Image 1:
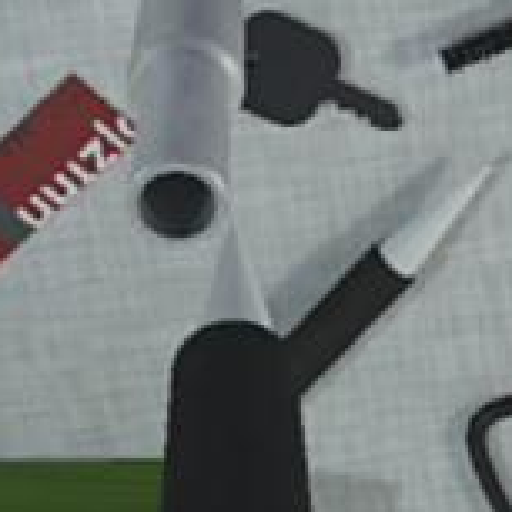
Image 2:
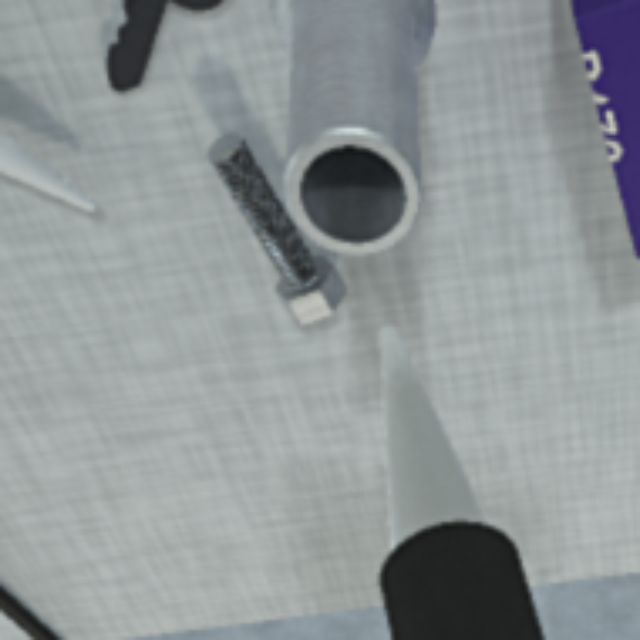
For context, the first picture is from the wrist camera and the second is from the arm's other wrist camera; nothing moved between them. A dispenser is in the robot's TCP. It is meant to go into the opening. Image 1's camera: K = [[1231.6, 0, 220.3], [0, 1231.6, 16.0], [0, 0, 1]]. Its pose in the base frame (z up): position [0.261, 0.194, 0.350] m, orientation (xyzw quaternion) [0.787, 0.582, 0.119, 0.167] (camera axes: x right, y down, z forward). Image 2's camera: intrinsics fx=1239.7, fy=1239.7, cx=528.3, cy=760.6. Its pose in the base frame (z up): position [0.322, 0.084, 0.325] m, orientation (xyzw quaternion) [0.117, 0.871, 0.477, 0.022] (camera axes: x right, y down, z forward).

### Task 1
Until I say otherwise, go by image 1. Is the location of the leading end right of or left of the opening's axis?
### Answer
Right
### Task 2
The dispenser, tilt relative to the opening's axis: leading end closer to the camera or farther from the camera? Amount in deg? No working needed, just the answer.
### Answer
9 degrees farther
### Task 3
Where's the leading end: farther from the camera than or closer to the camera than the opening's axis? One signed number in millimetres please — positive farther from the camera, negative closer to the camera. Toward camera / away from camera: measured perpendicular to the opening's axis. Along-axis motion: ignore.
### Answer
-4
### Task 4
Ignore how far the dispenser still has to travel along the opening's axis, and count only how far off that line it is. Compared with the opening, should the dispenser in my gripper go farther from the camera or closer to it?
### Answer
It should go farther from the camera.
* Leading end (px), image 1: [232, 235]
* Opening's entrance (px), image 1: [176, 205]
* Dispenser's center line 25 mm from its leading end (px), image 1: [233, 330]
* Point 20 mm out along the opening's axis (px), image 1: [170, 290]
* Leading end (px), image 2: [388, 333]
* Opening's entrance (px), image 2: [353, 196]
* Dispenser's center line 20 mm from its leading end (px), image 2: [422, 462]
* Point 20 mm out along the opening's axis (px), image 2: [353, 314]
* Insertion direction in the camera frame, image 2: [-0.07, -0.84, 0.54]
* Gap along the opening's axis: 13 mm
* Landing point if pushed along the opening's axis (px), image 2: [387, 261]
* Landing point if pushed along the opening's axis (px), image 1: [232, 185]
